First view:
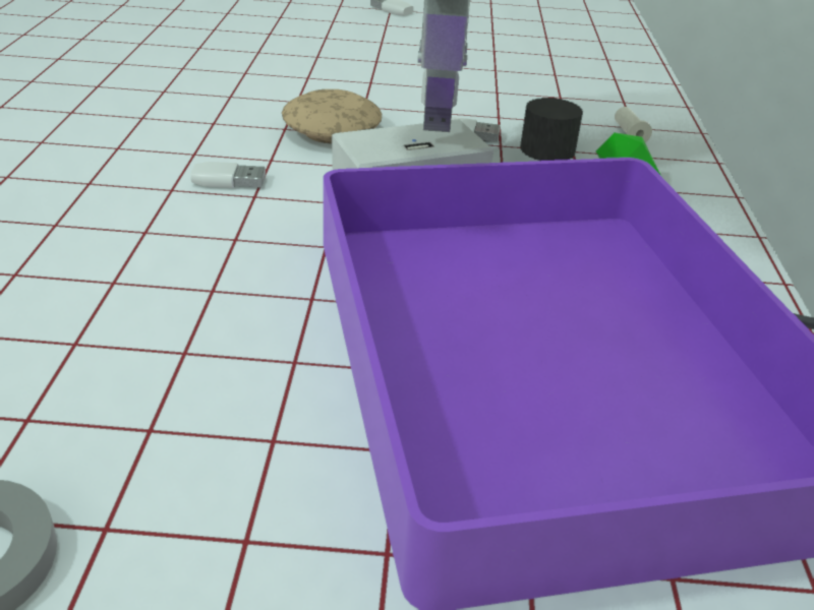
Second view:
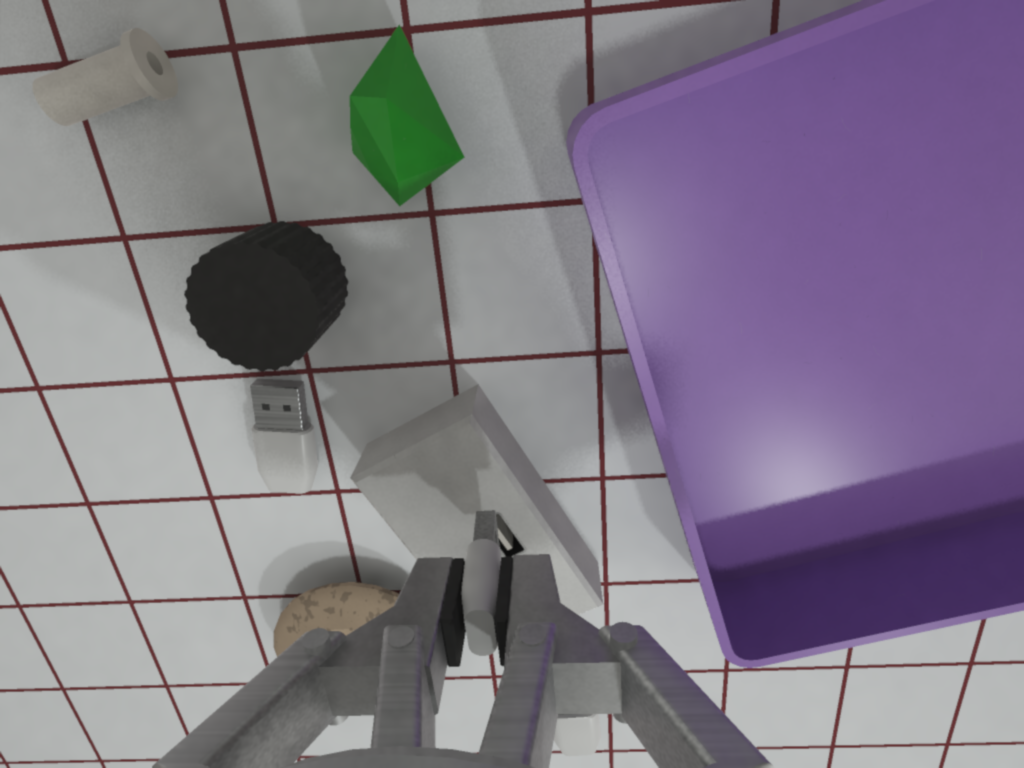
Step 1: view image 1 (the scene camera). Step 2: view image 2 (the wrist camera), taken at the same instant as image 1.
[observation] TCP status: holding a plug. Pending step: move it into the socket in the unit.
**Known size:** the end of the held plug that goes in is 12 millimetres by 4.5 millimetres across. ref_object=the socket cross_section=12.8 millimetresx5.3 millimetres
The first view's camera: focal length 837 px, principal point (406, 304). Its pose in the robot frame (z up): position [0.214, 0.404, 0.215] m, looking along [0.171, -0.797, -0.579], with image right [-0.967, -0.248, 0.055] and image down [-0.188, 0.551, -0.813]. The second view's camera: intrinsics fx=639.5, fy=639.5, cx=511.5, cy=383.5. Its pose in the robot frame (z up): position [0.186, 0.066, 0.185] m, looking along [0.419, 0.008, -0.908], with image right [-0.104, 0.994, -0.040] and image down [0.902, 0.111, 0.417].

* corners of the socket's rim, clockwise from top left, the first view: (403, 145), (429, 142), (434, 146), (407, 150)
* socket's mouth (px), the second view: (503, 536)
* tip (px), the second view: (488, 531)

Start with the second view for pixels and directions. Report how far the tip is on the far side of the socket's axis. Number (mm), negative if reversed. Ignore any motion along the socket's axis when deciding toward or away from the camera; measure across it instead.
-7

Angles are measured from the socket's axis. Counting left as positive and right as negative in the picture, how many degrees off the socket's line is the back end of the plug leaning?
-2°

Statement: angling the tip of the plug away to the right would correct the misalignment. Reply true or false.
true
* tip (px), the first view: (436, 129)
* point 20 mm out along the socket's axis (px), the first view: (421, 103)
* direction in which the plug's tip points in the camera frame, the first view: [-0.05, 0.80, 0.60]
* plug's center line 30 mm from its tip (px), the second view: (481, 630)
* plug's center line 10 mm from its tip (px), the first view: (438, 108)

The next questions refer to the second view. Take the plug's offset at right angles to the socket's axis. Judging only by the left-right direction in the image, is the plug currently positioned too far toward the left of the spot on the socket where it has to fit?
Yes

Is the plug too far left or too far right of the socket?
left

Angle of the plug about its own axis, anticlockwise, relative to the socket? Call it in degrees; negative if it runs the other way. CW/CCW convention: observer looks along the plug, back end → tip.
-26
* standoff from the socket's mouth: 7 mm
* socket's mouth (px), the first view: (418, 146)
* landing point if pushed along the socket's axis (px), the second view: (490, 512)
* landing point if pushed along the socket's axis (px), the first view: (435, 145)
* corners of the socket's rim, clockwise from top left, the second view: (480, 521), (498, 513), (525, 550), (507, 558)
